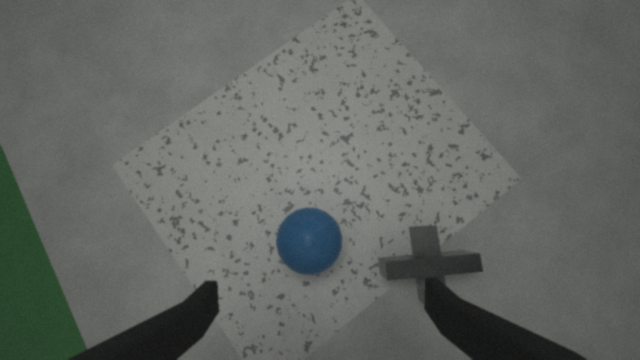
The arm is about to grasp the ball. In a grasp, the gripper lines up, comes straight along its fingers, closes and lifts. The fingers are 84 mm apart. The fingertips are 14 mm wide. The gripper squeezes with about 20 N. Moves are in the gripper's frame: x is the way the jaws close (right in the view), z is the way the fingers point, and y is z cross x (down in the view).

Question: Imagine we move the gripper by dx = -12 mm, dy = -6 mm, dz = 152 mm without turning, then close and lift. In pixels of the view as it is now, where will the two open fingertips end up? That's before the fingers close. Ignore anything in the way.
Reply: (263, 207) and (352, 206)

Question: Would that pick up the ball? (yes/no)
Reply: no
